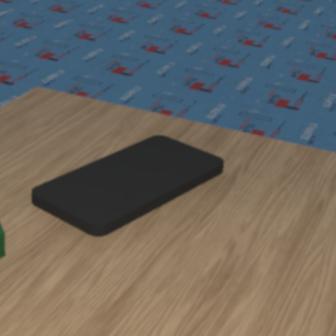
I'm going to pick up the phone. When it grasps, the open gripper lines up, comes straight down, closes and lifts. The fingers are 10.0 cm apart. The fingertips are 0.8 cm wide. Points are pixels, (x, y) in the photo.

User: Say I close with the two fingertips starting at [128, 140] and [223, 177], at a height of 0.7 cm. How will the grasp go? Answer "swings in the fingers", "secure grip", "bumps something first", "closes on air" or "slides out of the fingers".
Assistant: secure grip
